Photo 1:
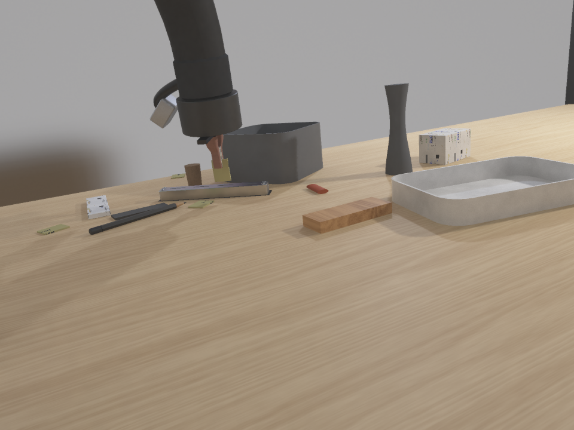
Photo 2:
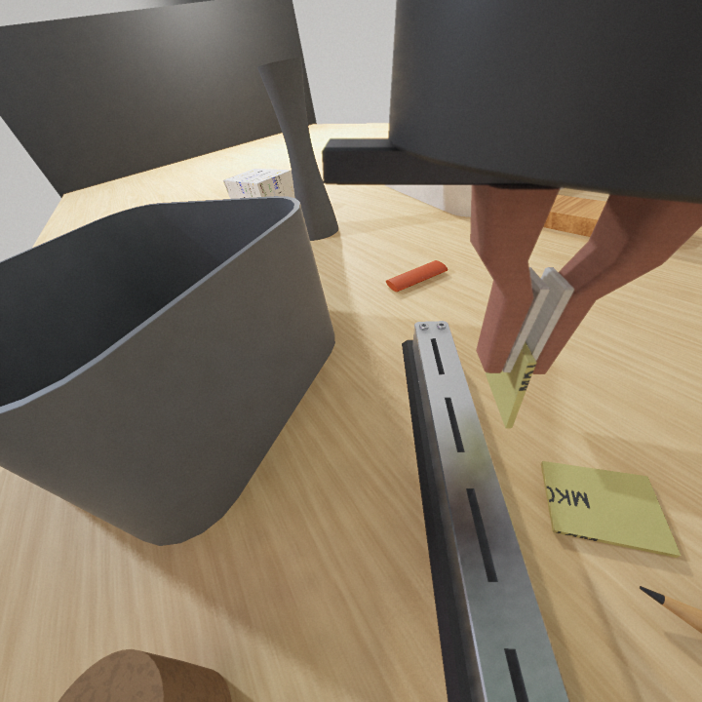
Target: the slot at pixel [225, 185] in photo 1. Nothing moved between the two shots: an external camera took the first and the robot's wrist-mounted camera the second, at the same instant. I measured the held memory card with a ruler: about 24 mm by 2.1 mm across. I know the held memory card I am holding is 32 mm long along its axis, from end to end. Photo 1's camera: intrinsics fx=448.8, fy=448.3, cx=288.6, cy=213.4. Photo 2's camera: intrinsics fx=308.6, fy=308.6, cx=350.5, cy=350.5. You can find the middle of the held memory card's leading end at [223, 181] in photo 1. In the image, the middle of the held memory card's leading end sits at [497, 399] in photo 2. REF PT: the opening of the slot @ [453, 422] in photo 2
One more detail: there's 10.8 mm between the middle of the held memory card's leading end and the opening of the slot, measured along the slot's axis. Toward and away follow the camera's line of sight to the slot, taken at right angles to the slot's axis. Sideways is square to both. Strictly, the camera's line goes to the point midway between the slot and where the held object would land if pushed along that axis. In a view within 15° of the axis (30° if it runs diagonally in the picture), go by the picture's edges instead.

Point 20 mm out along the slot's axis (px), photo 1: [223, 172]
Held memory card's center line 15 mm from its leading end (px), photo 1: [221, 171]
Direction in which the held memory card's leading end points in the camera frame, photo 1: [0.13, 0.95, 0.29]
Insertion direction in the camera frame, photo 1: [0.11, 0.92, 0.38]
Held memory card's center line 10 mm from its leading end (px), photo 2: [502, 381]
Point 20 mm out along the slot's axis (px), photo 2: [462, 388]
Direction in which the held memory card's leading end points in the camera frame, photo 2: [0.16, 0.71, 0.69]
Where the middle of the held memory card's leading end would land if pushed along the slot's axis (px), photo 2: [490, 417]
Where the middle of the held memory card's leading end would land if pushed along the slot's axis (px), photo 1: [224, 188]
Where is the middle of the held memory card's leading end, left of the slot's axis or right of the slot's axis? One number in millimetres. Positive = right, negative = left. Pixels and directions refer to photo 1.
-2.2
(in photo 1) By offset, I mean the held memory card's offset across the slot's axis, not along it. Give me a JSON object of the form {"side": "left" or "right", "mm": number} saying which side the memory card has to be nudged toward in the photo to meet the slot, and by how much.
{"side": "right", "mm": 2.2}
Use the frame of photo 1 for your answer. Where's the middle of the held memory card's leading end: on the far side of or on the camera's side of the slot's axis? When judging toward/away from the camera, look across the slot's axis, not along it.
Camera's side
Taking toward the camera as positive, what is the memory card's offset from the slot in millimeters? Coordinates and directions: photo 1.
14.2 mm
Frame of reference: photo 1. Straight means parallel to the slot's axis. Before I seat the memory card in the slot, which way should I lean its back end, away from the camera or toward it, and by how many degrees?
Toward the camera, by 5 degrees.
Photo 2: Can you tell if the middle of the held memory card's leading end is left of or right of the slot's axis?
Right
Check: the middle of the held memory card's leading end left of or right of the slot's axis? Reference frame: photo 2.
Right
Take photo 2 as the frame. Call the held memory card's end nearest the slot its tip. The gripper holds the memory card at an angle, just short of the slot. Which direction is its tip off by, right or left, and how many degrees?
Right, 4 degrees
